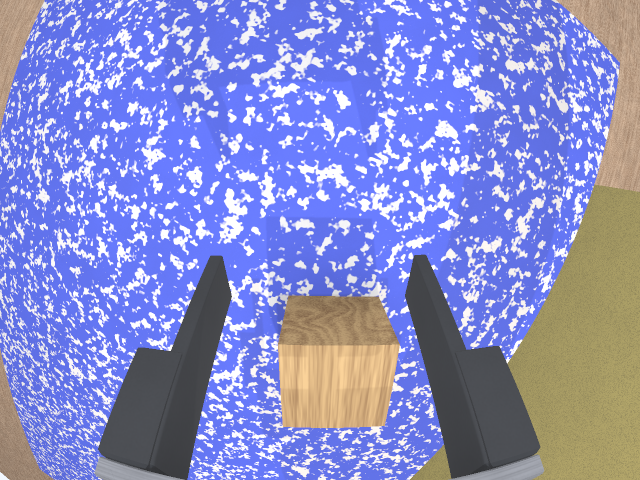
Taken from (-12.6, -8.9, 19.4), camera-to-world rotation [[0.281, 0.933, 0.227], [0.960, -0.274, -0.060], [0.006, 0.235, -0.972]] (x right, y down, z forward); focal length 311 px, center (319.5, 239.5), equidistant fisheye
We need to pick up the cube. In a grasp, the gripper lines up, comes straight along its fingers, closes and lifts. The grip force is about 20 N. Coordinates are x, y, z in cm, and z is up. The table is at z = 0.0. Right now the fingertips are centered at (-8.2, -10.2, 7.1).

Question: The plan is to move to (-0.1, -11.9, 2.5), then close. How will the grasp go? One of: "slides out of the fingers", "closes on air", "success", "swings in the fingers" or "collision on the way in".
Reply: success
